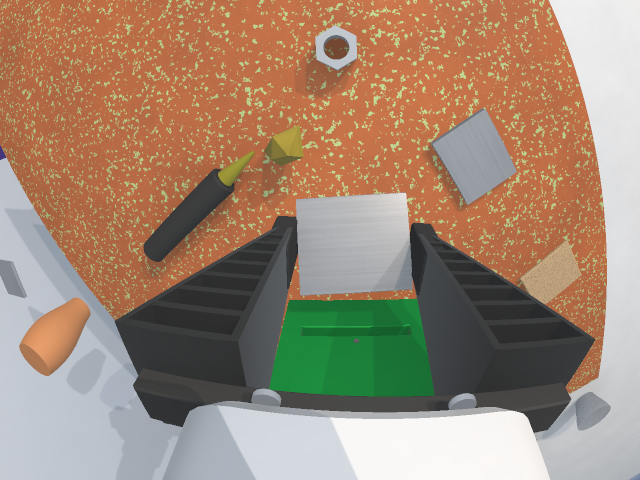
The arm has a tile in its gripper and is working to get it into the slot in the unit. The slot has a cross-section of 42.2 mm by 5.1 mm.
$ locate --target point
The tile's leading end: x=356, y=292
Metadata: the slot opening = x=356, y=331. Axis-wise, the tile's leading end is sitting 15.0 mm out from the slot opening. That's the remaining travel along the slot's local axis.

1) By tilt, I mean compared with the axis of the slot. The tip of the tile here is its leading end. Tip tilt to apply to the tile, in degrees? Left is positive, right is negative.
+4°

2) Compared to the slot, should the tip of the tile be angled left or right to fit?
Left.

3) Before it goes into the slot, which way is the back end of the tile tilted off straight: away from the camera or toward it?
The back end is tilted 30° away from the camera.

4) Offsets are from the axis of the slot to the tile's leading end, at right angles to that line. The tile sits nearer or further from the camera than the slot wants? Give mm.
Further, 5 mm.

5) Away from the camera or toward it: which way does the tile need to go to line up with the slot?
toward

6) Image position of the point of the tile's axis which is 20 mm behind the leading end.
x=353, y=238

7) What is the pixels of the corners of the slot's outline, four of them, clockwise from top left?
x=301, y=326, x=409, y=325, x=411, y=333, x=300, y=335

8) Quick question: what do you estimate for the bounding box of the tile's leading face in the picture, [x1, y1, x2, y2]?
[300, 288, 412, 295]

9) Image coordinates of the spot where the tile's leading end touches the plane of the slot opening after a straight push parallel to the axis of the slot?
x=355, y=323

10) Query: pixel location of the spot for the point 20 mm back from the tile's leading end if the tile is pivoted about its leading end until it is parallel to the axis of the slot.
x=357, y=244
